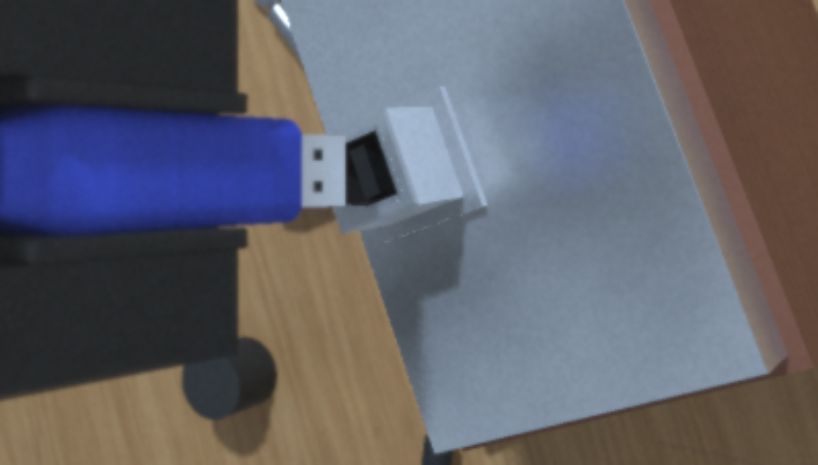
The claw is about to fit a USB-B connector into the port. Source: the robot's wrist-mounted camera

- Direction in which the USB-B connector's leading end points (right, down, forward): [0.62, 0.00, 0.78]
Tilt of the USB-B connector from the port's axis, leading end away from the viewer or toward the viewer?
Toward
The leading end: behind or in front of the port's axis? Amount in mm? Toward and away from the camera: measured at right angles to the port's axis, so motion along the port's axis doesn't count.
0.0 mm
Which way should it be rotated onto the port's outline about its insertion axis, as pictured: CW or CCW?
CCW
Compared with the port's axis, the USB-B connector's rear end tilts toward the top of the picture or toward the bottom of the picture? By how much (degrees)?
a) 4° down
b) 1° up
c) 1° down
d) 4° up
d
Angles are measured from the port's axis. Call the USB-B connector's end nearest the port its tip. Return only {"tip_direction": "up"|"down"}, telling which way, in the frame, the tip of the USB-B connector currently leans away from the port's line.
{"tip_direction": "down"}
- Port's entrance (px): (361, 172)
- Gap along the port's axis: 9.4 mm
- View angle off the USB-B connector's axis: 35°
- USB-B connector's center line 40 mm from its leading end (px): (66, 170)
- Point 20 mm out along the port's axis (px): (271, 183)
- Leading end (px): (320, 170)
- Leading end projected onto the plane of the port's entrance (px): (360, 166)
